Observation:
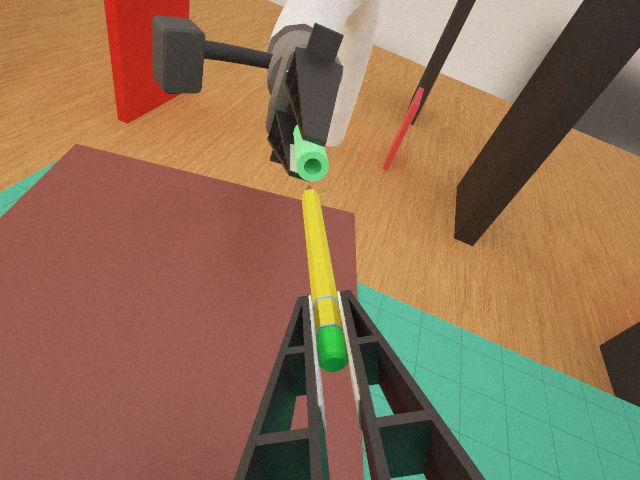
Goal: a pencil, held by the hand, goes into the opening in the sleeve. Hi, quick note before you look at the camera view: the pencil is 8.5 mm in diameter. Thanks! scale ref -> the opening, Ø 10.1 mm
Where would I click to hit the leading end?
(308,186)
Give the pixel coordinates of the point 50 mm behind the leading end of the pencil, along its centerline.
(316,242)
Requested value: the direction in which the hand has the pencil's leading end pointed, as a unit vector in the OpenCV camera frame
[-0.09, -0.57, 0.81]
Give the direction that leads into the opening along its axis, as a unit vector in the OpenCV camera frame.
[-0.09, -0.57, 0.81]
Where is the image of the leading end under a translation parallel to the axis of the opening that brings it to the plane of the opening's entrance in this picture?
(306,167)
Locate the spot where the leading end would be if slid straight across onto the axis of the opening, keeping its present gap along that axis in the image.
(316,185)
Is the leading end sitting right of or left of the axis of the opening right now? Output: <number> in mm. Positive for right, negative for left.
-4
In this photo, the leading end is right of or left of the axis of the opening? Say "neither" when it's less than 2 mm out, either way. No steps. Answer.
left
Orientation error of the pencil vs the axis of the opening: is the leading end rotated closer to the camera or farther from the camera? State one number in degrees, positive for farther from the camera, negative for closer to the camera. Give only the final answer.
0.0
